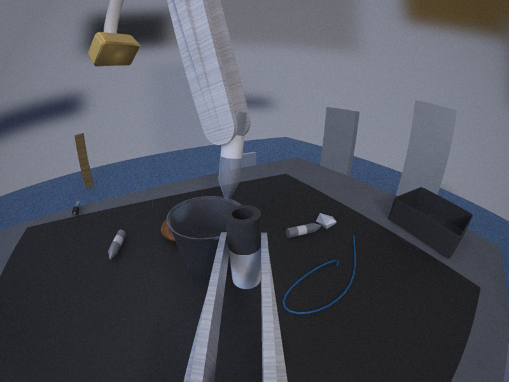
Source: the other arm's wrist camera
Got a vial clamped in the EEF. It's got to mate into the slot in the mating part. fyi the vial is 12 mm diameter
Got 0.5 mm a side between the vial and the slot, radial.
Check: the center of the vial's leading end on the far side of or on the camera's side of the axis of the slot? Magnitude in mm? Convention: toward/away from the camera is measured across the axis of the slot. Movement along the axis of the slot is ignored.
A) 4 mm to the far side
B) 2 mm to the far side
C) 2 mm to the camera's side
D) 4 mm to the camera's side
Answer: A
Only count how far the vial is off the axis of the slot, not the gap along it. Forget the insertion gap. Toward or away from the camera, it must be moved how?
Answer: Toward the camera
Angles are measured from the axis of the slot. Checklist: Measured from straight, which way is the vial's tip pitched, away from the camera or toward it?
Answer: The tip is pitched 6° toward the camera.
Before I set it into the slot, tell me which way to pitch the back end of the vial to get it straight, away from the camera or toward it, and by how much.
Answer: Toward the camera by 6°
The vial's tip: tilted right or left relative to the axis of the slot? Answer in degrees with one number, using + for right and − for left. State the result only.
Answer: -9
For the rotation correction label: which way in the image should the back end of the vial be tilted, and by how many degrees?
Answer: Left, 9°
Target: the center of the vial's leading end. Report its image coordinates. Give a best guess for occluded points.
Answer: (227, 198)
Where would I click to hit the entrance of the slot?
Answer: (242, 213)
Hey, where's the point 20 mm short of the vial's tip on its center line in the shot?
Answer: (230, 165)
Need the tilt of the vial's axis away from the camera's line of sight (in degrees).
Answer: 70
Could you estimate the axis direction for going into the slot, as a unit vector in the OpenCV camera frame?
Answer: [0.01, 0.91, 0.41]
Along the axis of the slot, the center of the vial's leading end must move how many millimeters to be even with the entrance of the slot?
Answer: 8 mm
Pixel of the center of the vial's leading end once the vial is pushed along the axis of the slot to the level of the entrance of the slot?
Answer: (228, 210)
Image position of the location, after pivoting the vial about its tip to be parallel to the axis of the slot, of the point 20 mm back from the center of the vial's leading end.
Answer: (224, 165)
